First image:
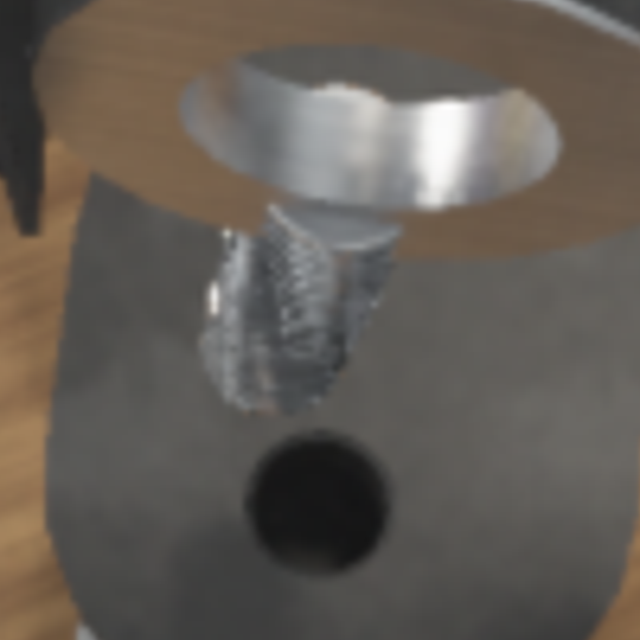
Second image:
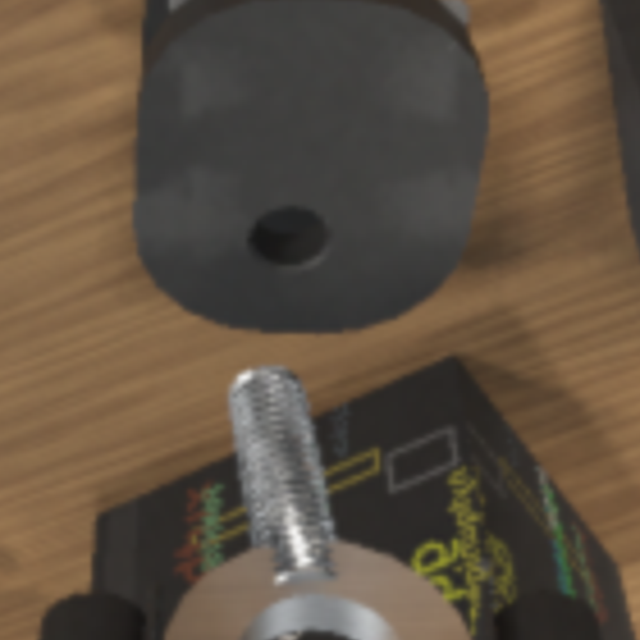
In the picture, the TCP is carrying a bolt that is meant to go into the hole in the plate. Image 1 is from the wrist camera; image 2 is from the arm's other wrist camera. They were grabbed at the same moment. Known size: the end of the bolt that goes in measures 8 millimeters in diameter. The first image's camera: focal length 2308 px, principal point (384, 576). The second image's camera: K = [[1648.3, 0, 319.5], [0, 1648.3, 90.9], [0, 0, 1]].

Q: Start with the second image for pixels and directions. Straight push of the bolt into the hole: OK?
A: No. Tilt the bolt's back end 6° left, pivoting on its tip. Move the bolt 3 mm right and 2 mm to the far side. Then push it straight in.
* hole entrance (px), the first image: (321, 504)
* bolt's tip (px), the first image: (272, 350)
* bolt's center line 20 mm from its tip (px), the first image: (323, 216)
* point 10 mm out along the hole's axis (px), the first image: (326, 464)
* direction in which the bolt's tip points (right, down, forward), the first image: [-0.16, 0.22, 0.96]
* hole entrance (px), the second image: (290, 239)
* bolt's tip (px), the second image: (266, 391)
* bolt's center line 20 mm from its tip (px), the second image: (294, 544)
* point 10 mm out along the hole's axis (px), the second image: (294, 298)
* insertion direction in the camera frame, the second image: [-0.05, -0.58, 0.81]
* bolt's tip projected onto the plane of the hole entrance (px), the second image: (260, 227)
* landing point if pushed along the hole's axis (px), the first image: (267, 472)
